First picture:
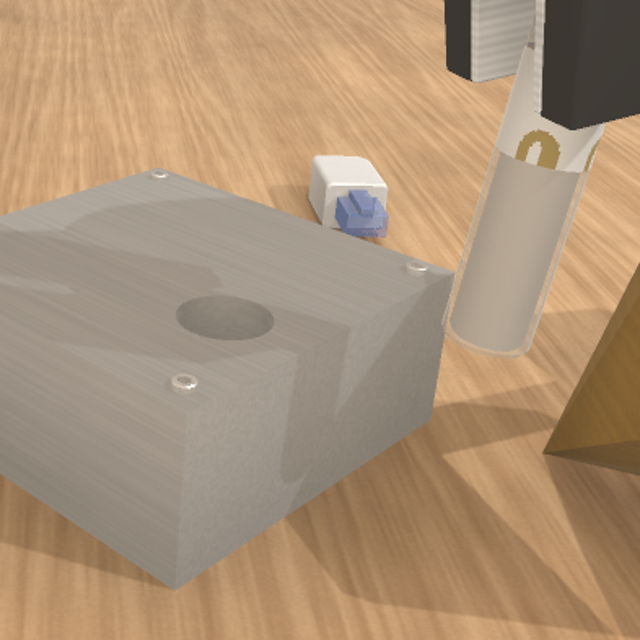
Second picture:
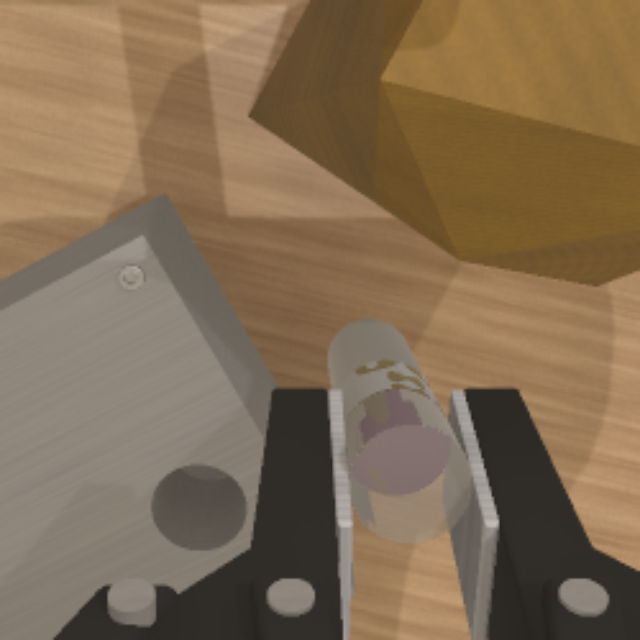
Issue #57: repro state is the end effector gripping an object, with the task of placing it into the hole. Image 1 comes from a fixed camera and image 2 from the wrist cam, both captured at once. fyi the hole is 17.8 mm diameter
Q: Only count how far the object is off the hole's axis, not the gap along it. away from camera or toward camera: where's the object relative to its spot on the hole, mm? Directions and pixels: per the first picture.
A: toward camera, 9.9 mm
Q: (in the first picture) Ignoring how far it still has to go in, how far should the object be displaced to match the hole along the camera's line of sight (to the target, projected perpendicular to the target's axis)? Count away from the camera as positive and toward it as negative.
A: +9.9 mm
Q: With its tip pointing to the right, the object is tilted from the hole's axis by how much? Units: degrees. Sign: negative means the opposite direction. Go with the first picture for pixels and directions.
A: -7
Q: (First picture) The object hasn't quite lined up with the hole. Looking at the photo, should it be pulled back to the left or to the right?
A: It should be pulled back to the left.
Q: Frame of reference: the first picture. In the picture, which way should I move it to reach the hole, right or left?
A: left
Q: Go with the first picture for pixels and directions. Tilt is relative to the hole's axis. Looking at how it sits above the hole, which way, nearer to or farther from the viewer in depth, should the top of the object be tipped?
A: Toward the viewer
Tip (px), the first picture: (483, 340)
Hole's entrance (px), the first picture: (224, 317)
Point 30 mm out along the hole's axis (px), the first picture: (237, 158)
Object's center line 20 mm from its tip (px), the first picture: (519, 225)
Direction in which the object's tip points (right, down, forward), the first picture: [-0.17, 0.92, 0.36]
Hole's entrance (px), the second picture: (199, 508)
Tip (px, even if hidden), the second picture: (368, 358)
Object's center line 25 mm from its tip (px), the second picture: (381, 396)
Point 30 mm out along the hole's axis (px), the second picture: (183, 601)
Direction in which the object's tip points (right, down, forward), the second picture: [0.00, -0.14, 0.99]
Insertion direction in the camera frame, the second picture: [0.01, -0.27, 0.96]
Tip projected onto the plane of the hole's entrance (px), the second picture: (365, 343)
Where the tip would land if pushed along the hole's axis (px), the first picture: (476, 378)
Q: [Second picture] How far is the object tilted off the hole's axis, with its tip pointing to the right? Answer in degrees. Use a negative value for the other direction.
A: 0
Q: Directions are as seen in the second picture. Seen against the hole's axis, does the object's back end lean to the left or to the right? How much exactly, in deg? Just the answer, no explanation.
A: 0°
